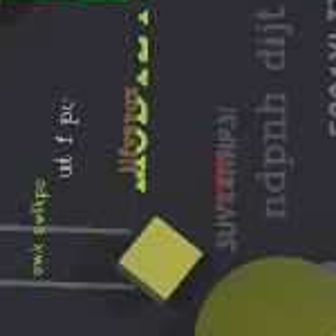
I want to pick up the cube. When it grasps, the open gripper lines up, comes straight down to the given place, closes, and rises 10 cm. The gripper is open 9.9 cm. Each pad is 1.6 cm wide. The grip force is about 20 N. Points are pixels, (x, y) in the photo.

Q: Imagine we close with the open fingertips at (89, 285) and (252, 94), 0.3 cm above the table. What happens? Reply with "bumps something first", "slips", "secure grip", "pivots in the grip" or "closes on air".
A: slips
